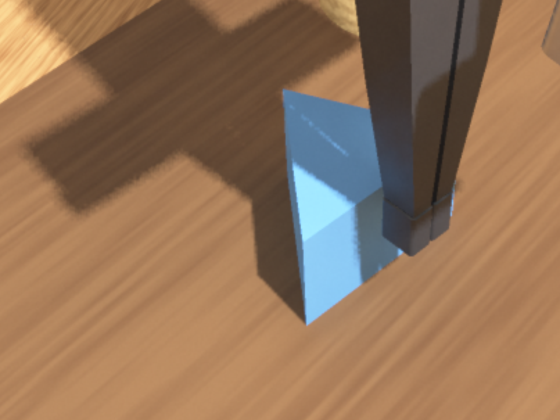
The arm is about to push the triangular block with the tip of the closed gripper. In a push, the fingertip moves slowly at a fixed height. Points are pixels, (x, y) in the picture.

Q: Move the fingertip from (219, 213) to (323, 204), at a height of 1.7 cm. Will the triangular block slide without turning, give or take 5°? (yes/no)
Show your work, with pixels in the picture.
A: In the picture, it goes mostly right.
The center of mass is at (349, 194). Projected to the push's height, it's at (349, 201).
The push's line passes through the center of mass.
Pushing right, through the center of mass, slides it with almost no turn.
Answer: yes
